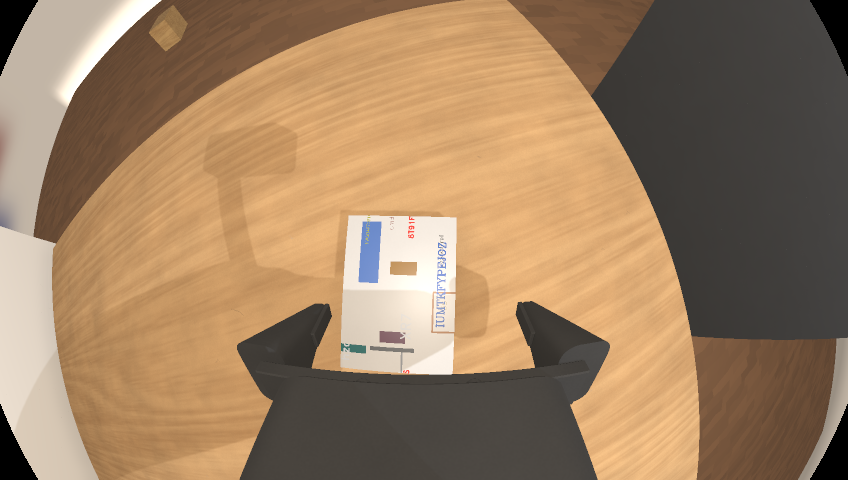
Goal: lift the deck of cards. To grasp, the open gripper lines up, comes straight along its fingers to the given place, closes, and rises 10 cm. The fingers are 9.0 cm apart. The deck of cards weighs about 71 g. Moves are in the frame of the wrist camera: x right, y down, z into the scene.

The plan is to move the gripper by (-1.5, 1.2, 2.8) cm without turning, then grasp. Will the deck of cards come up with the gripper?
Yes

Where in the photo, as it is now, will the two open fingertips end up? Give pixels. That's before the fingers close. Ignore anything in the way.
(323, 316) and (475, 317)

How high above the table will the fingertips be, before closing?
0.4 cm

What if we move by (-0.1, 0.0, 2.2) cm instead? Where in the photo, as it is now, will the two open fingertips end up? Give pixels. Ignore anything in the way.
(340, 300) and (501, 298)
